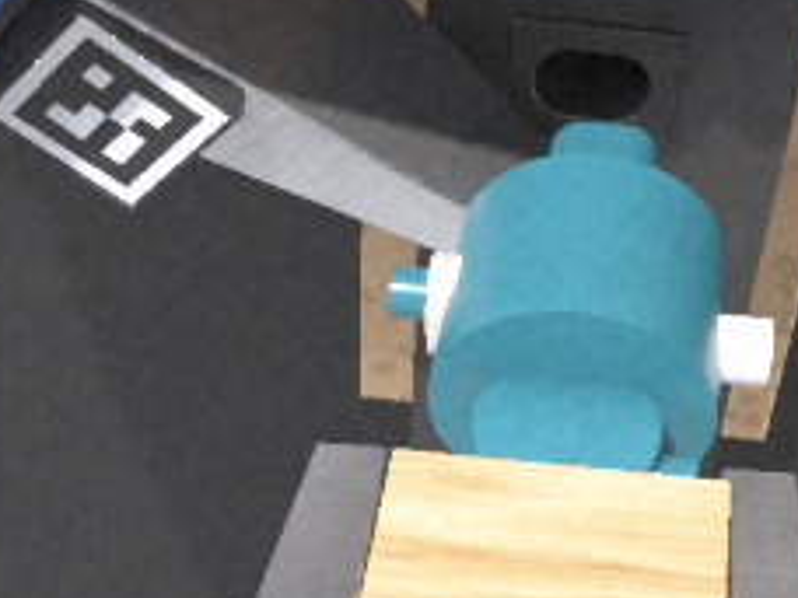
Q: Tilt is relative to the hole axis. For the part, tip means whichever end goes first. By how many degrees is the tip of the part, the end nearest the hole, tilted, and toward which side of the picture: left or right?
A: 2° to the right

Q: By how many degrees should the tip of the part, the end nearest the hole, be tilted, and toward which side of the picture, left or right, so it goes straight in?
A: 2° to the left

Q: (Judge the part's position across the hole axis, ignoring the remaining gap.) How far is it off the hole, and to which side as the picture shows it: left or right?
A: 2.0 mm to the right

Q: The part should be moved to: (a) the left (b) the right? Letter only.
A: a
